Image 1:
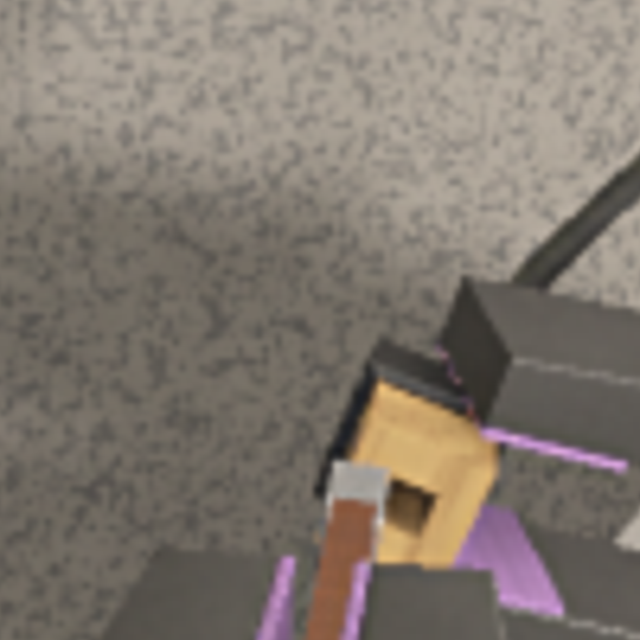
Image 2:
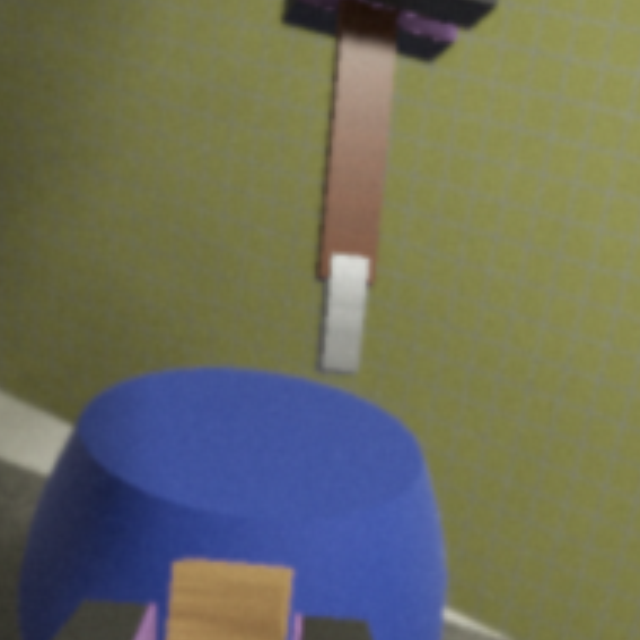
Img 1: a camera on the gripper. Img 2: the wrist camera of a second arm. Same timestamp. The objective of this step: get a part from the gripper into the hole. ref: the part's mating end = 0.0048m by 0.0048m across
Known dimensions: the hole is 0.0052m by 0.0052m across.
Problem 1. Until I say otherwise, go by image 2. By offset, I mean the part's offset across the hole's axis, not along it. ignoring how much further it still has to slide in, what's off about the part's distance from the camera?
it's too far
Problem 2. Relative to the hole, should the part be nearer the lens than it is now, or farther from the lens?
Nearer
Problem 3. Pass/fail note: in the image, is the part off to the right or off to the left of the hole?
Off to the right
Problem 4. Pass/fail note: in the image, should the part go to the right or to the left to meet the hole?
To the left
